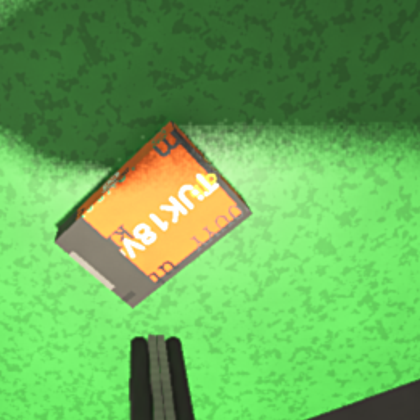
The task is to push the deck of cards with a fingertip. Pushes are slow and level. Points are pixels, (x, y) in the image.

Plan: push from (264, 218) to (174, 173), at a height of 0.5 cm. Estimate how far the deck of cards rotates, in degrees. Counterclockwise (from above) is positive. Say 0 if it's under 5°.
36

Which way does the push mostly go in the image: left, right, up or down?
left
